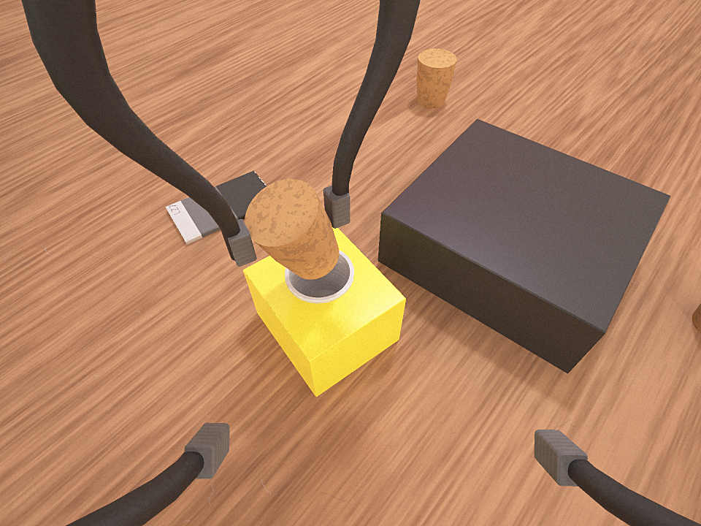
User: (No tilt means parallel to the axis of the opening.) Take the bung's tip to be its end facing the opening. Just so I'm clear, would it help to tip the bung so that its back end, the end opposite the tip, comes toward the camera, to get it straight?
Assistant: No
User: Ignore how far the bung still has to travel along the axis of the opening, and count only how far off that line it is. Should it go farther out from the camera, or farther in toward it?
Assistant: Farther out from the camera, 1.7 mm.
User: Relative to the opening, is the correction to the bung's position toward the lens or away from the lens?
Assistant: Away from the lens
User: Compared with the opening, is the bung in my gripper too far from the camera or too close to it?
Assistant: It's too close to the camera.
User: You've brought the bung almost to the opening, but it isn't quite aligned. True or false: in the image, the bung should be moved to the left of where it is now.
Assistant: False
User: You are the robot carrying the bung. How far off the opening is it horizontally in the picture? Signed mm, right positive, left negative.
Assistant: -1.2 mm
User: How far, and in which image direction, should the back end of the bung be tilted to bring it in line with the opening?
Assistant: 17° to the right
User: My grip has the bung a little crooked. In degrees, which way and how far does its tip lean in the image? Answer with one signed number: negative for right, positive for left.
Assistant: -17°
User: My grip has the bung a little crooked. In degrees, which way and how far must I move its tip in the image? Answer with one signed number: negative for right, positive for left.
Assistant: 17°
